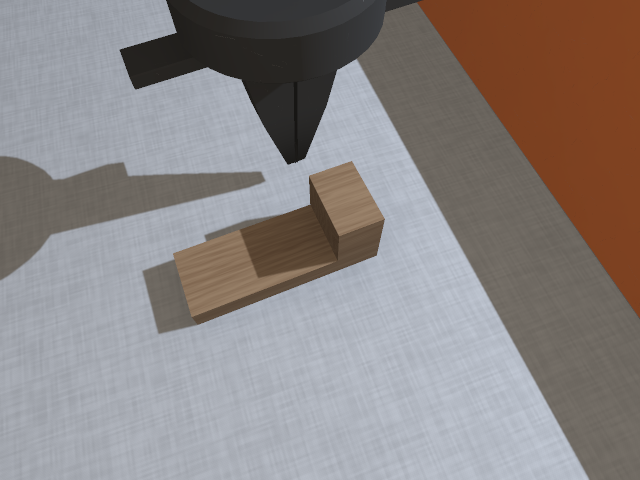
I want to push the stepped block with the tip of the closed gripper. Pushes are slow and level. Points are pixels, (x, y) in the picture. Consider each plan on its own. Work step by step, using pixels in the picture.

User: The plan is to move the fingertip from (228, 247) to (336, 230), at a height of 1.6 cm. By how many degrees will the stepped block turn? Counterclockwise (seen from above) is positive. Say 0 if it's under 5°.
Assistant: Center of mass: (299, 240)
The line of the push goes through the center of mass.
That leaves almost no lever to turn it.
Answer: 0

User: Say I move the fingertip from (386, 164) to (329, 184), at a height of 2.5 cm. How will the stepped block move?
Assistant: Center of mass: (299, 240)
Looking along the push, its line passes 1.7 cm right of the center of mass.
Pushing on the right turns it counterclockwise.
Answer: It slides, and turns counterclockwise by about 10° (seen from above).

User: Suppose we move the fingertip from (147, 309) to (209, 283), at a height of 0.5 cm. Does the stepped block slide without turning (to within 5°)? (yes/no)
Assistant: Center of mass: (299, 240)
The line of the push goes through the center of mass.
That leaves almost no lever to turn it.
Answer: yes
